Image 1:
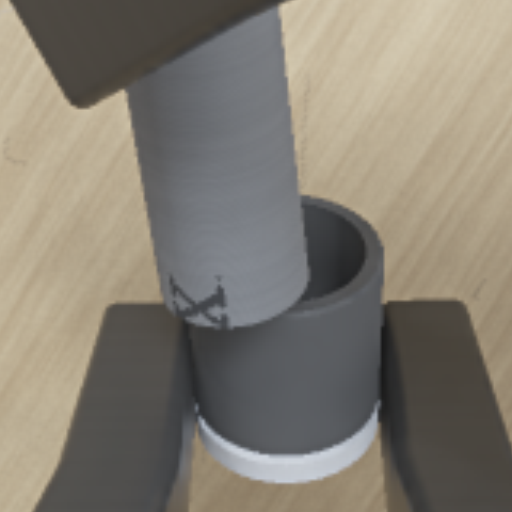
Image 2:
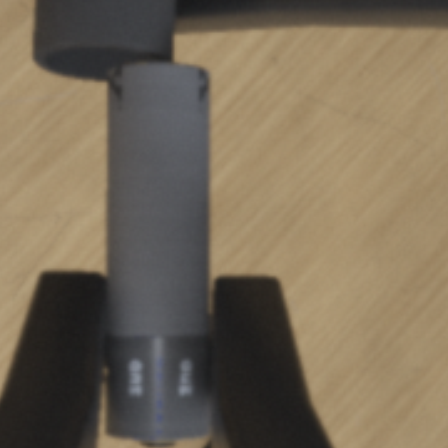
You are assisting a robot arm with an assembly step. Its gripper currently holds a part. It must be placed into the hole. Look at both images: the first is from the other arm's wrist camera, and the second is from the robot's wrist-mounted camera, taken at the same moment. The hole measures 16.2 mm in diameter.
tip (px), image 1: [235, 283]
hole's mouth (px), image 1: [285, 250]
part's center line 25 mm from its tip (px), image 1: [202, 56]
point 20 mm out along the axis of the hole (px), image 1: [283, 80]
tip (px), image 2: [158, 70]
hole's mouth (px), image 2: [102, 64]
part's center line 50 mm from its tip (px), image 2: [157, 435]
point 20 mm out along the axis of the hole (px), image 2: [97, 205]
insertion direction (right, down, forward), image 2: [0.02, -0.98, 0.19]
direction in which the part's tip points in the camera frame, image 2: [0.00, -1.00, 0.10]
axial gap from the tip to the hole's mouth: 0.8 mm
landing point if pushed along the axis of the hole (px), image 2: [158, 65]
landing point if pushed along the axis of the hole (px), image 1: [235, 290]
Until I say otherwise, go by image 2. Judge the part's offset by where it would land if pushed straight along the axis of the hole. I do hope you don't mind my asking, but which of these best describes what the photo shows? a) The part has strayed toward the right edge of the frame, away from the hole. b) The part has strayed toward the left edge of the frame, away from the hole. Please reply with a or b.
a
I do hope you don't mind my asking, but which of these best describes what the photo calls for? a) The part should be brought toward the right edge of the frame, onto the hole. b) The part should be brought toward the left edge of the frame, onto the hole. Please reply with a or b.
b
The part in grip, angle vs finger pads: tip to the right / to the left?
left
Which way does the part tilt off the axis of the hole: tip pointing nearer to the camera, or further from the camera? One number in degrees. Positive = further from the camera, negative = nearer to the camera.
-5
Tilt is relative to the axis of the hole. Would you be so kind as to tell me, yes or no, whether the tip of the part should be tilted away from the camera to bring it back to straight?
Yes
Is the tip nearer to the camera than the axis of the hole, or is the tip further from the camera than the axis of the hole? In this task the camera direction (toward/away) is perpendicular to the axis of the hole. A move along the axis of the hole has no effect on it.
nearer
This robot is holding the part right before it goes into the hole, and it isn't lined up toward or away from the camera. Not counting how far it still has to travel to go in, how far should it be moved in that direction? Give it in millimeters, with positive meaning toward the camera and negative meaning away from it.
-0.6 mm
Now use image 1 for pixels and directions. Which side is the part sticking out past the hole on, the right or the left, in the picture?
left
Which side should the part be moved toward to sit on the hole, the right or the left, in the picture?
right
